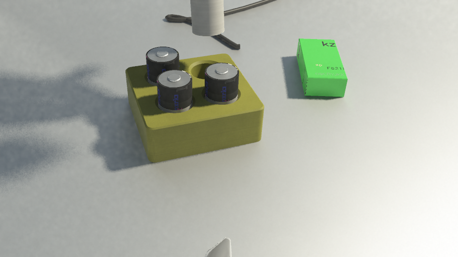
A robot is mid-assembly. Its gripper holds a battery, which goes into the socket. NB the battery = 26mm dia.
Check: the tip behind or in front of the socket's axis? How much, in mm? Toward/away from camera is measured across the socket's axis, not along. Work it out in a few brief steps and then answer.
Tip at x=208, y=31, socket at x=206, y=69
Gap along the axis ≈ 31.1 mm
Pushed straight in, it lands at x=207, y=64
Its miss has a component of 4.6 px away from the viewer
Scale that way ≈ 0.62 px/mm
Offset = 4.6 / 0.62 = 7.4 mm
Final answer: behind, 7.4 mm

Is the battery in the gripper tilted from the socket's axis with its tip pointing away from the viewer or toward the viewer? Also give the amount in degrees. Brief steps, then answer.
Tip at x=208, y=31
20 mm back along its center line: x=207, y=7
If it were straight, that would be at x=208, y=8
The difference has a component of 2.1 px away from the viewer
At about 0.55 px/mm, that's 2.1 / 0.55 = 3.8 mm
Its upper end leans asin(3.8 / 20) = 11° that way, so its tip points toward the viewer
Final answer: toward, 11°

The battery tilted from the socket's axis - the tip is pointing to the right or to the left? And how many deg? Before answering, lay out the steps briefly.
Tip at x=208, y=31
20 mm back along its center line: x=207, y=7
If it were straight, that would be at x=208, y=8
The difference has a component of 1.5 px to the left
At about 1.27 px/mm, that's 1.5 / 1.27 = 1.2 mm
Its upper end leans asin(1.2 / 20) = 3° that way, so its tip points to the right
Final answer: right, 3°

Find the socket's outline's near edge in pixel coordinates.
x=206, y=78

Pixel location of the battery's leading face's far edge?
x=208, y=27

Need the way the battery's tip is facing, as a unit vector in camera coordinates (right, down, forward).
[0.03, 0.89, 0.46]

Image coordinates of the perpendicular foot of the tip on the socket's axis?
x=207, y=36

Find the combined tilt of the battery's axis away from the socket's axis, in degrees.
11°
